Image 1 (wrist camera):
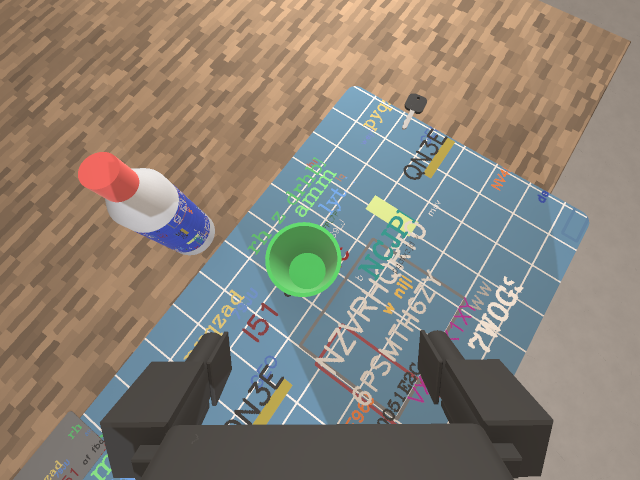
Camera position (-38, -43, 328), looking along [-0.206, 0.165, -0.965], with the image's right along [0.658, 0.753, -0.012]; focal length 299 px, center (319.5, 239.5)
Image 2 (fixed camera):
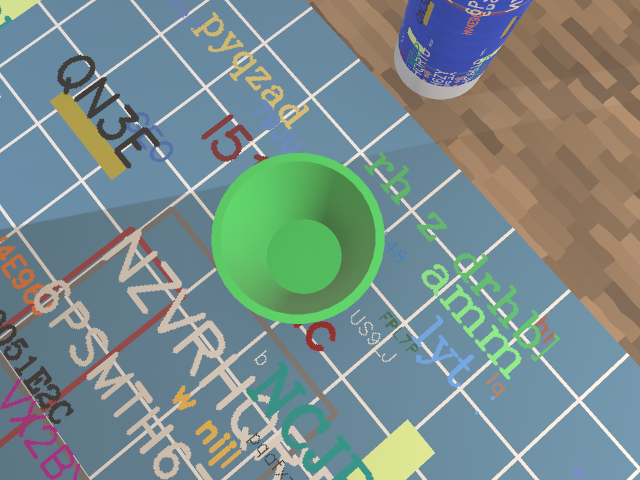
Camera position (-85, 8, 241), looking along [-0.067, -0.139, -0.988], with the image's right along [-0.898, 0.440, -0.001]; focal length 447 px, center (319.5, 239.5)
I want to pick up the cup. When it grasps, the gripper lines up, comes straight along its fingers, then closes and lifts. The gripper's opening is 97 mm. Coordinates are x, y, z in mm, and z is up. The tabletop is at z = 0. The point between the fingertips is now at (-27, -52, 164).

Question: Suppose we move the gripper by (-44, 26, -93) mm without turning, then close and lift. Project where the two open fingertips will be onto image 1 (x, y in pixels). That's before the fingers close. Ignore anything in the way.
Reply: (256, 278) and (368, 277)

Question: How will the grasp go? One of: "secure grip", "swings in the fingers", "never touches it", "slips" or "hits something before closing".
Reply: slips

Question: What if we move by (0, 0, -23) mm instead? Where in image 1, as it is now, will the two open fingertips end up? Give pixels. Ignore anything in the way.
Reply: (242, 346) and (406, 345)

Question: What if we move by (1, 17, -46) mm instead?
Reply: (272, 327) and (416, 326)

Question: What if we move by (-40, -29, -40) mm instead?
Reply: (177, 326) and (324, 324)

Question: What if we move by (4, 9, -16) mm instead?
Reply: (256, 342) and (427, 341)

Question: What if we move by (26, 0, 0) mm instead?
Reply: (261, 391) and (455, 390)

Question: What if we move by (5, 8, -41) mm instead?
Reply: (263, 343) and (413, 341)

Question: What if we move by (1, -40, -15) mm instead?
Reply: (181, 400) and (359, 399)
